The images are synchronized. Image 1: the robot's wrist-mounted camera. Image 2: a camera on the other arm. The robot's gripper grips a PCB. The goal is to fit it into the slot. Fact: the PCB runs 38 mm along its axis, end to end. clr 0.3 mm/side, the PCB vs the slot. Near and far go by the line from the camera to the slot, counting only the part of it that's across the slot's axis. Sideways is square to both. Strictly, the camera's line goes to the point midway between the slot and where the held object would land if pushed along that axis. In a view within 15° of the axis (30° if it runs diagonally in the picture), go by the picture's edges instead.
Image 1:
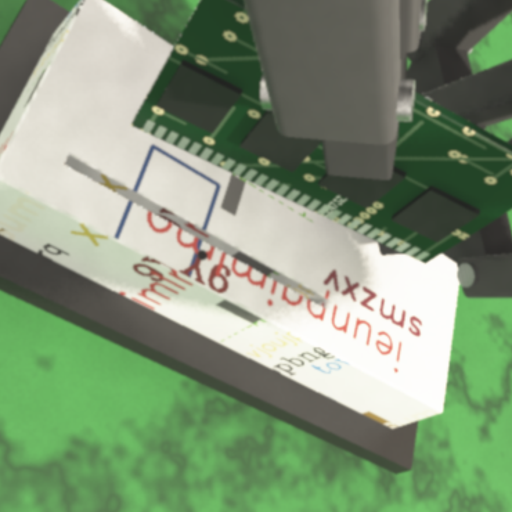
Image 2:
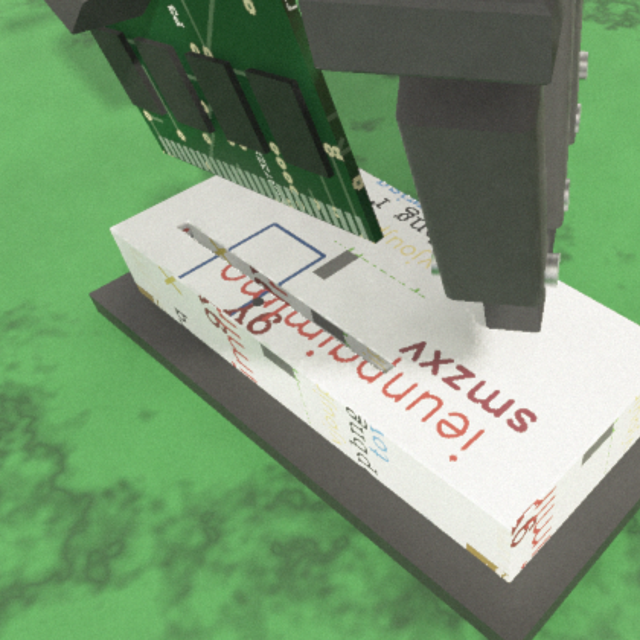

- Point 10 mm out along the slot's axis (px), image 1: (236, 217)

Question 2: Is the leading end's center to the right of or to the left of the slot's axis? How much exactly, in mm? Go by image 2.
Right, 2 mm

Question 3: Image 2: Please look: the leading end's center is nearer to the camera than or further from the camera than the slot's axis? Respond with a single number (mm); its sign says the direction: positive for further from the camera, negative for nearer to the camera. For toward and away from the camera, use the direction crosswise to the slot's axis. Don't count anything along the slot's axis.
-2

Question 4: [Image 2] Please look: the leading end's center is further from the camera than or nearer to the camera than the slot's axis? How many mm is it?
Nearer, 2 mm
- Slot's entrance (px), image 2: (277, 290)
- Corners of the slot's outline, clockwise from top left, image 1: (71, 154), (327, 298), (325, 307), (66, 164)
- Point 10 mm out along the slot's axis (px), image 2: (264, 246)

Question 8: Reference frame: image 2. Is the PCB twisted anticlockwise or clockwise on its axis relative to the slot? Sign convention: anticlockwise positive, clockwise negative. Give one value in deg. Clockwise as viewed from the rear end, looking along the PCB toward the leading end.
0
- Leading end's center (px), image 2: (260, 190)
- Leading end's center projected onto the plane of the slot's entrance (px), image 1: (220, 240)
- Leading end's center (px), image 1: (287, 195)
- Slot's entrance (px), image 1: (207, 236)
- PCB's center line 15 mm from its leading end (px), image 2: (215, 100)
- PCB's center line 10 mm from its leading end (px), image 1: (312, 171)
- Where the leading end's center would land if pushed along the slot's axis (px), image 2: (290, 295)
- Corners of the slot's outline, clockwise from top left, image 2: (178, 227), (188, 221), (394, 364), (384, 372)
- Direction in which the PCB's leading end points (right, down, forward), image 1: [-0.48, 0.36, 0.80]
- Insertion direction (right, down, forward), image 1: [-0.65, 0.35, 0.68]

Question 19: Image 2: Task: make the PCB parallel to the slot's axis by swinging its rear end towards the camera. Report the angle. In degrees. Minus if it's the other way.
7

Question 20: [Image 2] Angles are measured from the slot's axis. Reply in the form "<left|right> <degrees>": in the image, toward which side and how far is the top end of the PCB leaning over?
left 10

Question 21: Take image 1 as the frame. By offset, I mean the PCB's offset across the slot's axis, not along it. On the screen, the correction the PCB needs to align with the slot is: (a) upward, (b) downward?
(a) upward

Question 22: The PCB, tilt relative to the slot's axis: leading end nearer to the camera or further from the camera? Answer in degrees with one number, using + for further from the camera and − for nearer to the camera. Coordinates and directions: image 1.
10
